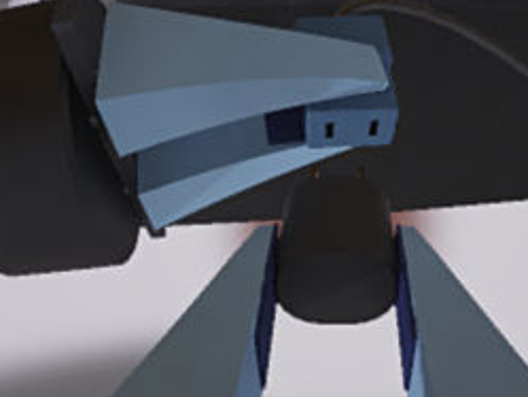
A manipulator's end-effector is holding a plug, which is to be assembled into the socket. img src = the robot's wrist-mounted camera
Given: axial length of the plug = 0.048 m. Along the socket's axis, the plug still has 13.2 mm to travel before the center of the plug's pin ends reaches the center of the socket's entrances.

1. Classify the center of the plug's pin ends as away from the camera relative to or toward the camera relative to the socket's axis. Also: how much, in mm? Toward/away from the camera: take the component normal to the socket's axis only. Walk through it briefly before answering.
Tip at [337, 174], socket at [351, 129]
Gap along the axis ≈ 13.2 mm
Pushed straight in, it lands at [332, 136]
Its miss has a component of 4.1 px away from the camera
Scale that way ≈ 2.08 px/mm
Offset = 4.1 / 2.08 = 2.0 mm
Answer: 2.0 mm away
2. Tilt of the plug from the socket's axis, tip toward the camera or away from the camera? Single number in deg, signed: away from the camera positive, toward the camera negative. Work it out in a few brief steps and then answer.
If it were straight, the plug would be seen about 58° from end-on
It's seen about 29° from end-on
Its tail end leans 58 - 29 = 29° toward the camera, so its tip points away from the camera
Answer: +29
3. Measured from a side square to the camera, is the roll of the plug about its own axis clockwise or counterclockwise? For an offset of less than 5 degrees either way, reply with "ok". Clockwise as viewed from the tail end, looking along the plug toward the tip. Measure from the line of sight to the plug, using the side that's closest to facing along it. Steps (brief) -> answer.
Across its tip, its midline runs from [311, 174] to [363, 175]
Square to the camera, that would run from [311, 174] to [363, 175]
So it's rolled about 0°
Answer: ok
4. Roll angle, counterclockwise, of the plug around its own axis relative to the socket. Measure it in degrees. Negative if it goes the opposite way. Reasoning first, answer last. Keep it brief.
Across its tip, its midline runs from [311, 174] to [363, 175]
Matched to the socket, that would run from [311, 173] to [363, 175]
So it's rolled about 1° counterclockwise
Answer: +1
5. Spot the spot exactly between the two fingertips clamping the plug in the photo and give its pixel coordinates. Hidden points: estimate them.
[336, 249]
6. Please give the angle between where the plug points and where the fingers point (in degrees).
0
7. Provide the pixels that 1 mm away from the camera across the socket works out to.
2.1
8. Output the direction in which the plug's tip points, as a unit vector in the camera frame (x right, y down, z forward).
[0.01, -0.47, 0.88]
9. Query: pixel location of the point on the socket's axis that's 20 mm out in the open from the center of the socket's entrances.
[361, 189]
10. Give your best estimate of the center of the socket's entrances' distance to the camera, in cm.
15.5 cm
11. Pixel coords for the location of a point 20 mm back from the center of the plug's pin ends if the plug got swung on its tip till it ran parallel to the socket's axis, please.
[346, 240]
